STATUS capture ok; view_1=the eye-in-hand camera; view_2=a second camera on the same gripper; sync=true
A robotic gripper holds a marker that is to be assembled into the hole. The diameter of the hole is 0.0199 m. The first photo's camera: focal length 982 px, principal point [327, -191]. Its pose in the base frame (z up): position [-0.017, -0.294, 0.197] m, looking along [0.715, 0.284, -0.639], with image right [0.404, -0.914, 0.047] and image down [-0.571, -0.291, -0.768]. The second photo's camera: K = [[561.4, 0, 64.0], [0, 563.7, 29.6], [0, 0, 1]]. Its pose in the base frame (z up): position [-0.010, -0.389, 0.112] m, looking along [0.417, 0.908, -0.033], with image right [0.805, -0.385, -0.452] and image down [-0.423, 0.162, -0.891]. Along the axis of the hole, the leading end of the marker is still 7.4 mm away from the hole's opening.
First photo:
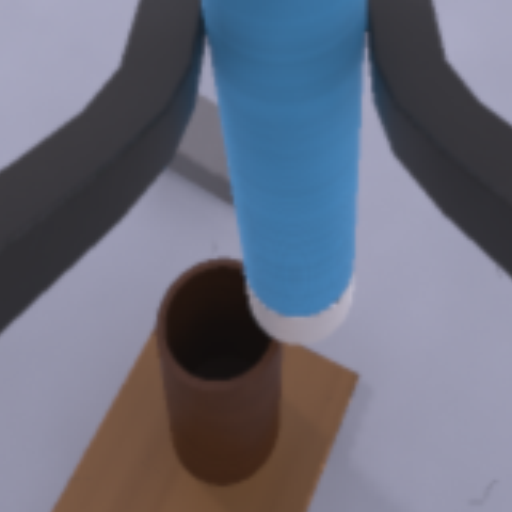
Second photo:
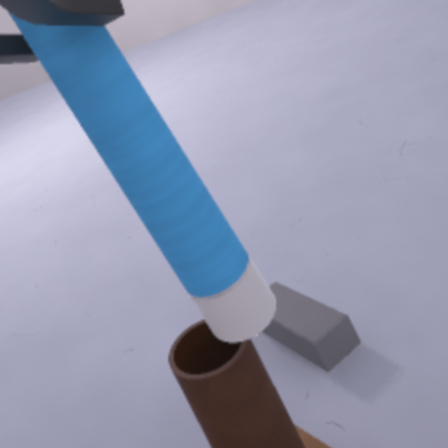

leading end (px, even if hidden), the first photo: [301, 290]
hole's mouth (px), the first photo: [220, 321]
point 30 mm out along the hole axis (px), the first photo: [215, 239]
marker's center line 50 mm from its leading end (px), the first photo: [293, 162]
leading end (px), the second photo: [244, 316]
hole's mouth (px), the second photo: [207, 345]
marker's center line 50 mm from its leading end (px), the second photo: [142, 154]
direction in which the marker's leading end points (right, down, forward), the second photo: [0.54, 0.84, 0.07]
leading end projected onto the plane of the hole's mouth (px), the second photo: [257, 341]
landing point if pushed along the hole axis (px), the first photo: [299, 308]
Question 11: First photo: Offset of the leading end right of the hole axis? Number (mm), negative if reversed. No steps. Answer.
14.3
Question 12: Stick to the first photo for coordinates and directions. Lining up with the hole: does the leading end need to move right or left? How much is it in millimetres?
left, 14.3 mm
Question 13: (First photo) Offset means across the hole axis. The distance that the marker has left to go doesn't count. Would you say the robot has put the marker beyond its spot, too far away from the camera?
Yes
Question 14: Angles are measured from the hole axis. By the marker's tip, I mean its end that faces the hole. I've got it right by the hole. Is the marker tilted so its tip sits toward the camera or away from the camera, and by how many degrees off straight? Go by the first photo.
Tip away from the camera, 5°
